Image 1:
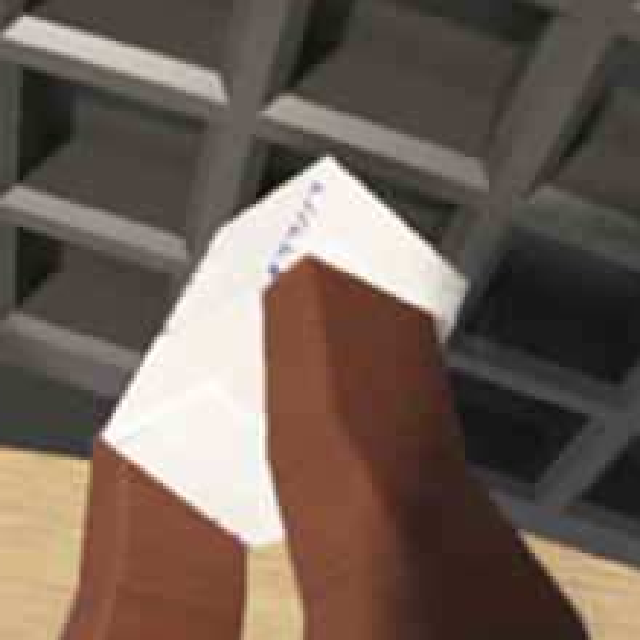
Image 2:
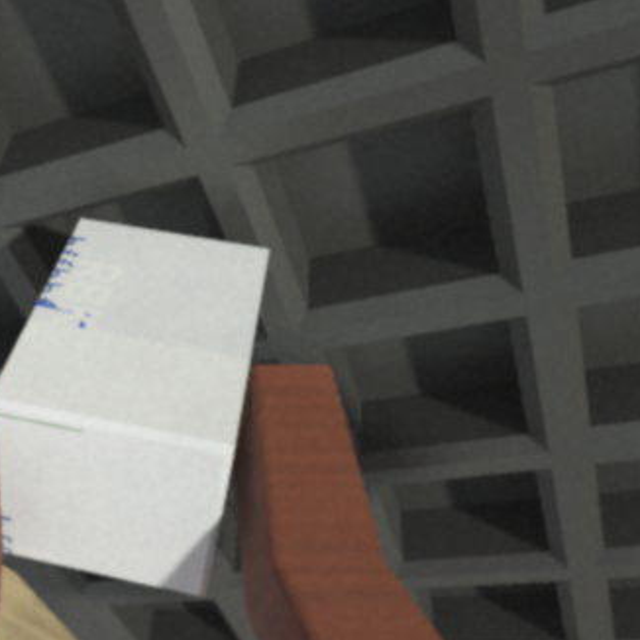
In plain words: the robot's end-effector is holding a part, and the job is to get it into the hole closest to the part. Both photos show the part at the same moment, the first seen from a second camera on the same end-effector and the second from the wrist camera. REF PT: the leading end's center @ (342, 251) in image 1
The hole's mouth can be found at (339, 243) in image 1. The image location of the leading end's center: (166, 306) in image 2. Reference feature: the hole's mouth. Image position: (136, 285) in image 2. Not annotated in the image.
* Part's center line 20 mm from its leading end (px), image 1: (275, 387)
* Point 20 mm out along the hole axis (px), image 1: (298, 379)
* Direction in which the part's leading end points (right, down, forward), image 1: [0.39, -0.78, 0.48]
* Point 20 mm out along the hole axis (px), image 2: (107, 407)
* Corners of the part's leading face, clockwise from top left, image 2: (87, 221), (263, 250), (238, 384), (83, 355)
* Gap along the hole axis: 4.9 mm
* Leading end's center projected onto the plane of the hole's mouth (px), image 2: (171, 279)
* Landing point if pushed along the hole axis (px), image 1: (351, 219)
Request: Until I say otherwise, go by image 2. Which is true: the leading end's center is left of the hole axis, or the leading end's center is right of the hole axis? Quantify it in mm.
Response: Right, 4.2 mm
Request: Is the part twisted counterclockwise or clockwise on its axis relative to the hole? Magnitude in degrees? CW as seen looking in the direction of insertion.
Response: Clockwise, 26°
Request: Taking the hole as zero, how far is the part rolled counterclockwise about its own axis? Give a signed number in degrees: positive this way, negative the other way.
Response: -26
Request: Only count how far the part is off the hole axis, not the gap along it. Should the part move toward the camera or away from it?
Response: away
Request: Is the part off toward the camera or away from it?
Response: toward
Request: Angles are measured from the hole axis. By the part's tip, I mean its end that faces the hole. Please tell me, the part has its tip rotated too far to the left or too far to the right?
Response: Too far to the right.
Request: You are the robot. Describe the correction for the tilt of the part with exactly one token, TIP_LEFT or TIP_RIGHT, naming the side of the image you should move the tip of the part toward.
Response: TIP_LEFT
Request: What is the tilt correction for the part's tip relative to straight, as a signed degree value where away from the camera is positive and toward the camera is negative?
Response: -6°
